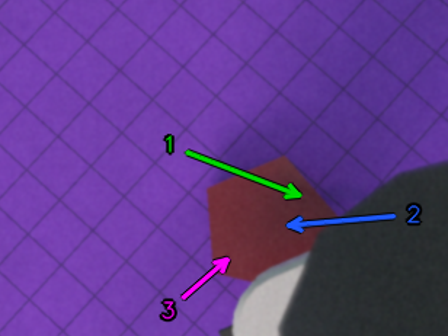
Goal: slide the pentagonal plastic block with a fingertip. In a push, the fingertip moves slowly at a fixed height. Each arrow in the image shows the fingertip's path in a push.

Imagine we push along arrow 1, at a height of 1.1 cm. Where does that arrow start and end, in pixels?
From [187, 152] to [298, 195]

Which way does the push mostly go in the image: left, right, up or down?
right

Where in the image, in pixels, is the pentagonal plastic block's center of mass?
[268, 226]

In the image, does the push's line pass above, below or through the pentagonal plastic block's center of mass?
Above it

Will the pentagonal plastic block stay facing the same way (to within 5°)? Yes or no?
No
